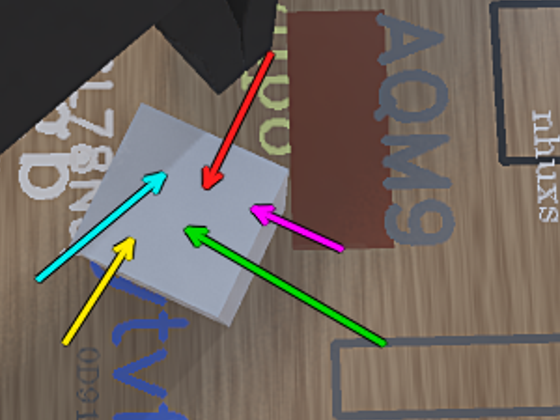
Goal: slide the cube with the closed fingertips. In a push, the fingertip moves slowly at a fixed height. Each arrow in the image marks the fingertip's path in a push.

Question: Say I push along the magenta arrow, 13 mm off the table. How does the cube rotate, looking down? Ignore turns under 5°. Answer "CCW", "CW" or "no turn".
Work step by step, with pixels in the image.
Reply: The push goes from [340, 248] to [254, 209].
In the image, it goes mostly left.
The center of mass is at [189, 226]. Projected to the push's height, it's at [193, 232].
The push's line passes above the center of mass.
Pushing left, above the center of mass, turns it counterclockwise.
Answer: CCW
